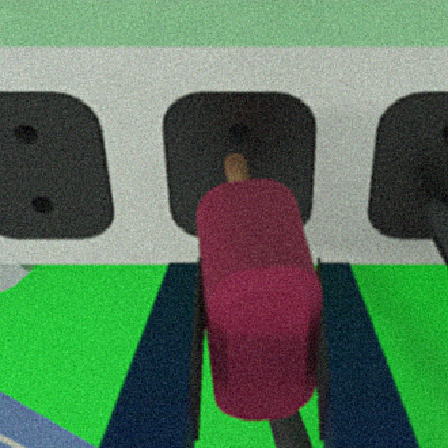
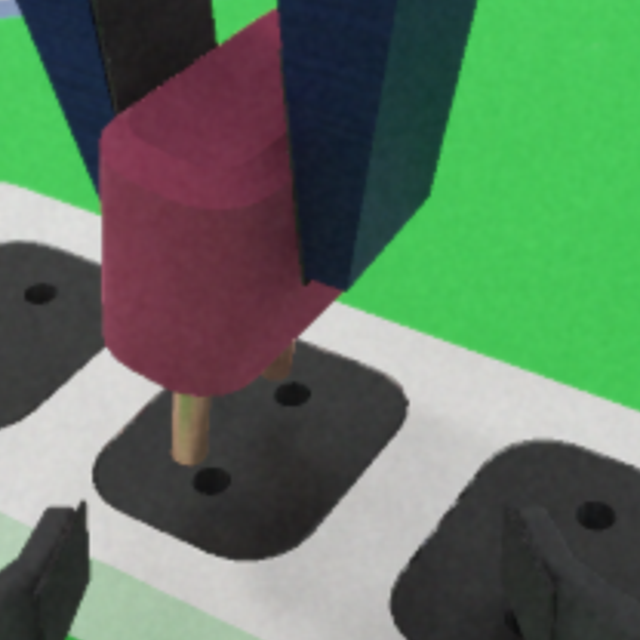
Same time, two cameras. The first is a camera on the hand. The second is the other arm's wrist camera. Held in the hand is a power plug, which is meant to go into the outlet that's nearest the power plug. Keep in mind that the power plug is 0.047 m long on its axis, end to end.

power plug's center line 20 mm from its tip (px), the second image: (243, 288)

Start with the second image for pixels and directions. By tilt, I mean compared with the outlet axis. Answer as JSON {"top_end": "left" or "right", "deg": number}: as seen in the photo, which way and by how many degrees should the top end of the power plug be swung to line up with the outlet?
{"top_end": "left", "deg": 8}

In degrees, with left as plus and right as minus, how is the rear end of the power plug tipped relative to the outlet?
-8°
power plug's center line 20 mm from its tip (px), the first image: (247, 259)

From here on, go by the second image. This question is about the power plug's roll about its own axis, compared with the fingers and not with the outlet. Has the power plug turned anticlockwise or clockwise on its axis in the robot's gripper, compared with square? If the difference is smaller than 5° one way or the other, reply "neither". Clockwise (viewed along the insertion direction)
neither
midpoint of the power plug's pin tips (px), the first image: (235, 198)
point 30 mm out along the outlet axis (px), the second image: (236, 244)
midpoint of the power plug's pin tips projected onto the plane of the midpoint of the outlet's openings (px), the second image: (236, 446)
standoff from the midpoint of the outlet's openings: 6 mm
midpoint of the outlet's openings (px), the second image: (253, 436)
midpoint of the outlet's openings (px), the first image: (240, 171)
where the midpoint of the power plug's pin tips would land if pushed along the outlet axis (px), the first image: (236, 181)

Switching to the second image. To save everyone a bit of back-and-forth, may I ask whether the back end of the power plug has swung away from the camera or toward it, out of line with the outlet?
Toward

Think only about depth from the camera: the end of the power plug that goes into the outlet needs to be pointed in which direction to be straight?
Toward the camera

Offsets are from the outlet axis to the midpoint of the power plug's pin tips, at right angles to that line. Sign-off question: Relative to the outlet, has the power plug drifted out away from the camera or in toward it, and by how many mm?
In toward the camera, 2 mm
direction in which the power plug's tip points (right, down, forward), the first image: [-0.14, -0.66, 0.74]
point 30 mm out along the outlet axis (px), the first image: (237, 267)
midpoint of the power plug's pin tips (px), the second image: (232, 412)
